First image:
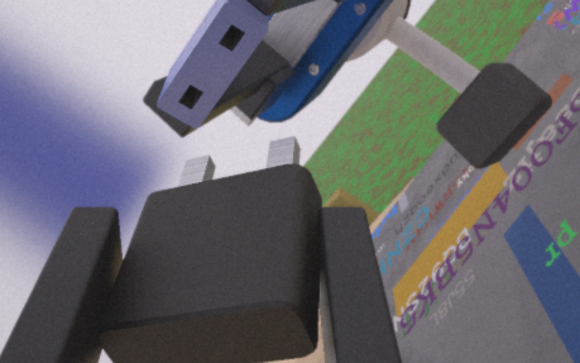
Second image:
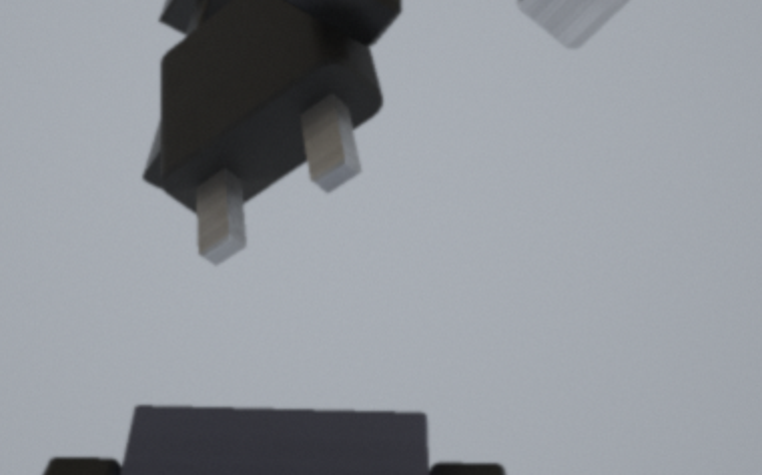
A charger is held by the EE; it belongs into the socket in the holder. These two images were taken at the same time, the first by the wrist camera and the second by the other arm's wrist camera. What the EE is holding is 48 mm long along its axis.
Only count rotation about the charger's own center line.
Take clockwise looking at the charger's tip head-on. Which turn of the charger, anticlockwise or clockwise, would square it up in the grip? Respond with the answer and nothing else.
anticlockwise
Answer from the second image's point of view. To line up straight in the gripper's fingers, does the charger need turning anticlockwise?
yes
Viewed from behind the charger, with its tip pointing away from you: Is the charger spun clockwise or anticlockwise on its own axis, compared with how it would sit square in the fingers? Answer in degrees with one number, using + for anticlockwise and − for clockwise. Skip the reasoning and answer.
20
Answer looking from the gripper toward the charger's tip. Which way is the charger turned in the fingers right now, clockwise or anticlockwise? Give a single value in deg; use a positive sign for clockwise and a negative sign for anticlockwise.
-20
